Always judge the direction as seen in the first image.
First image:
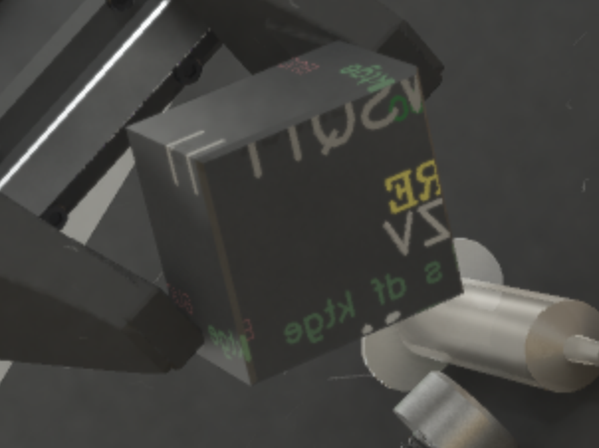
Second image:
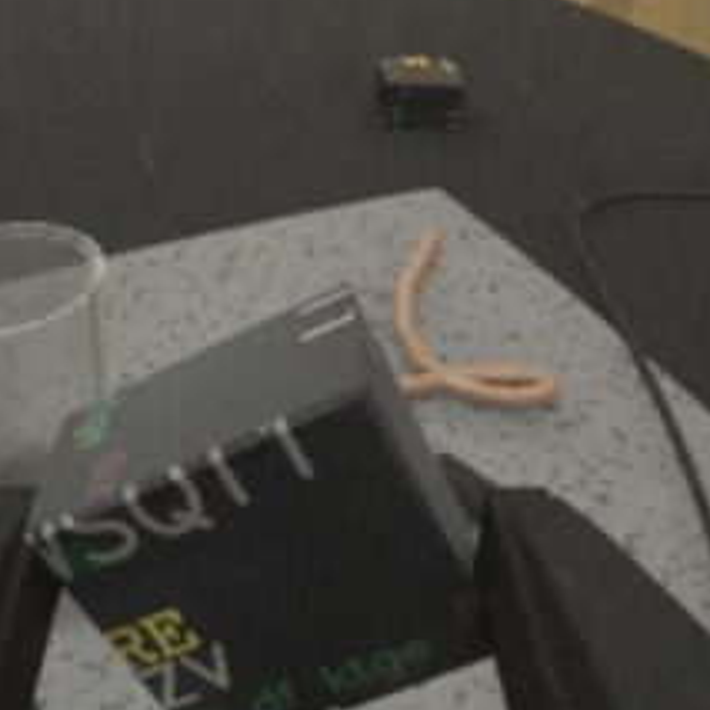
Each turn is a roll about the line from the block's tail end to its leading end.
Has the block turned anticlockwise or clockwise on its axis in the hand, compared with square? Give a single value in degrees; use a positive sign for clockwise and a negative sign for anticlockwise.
+27
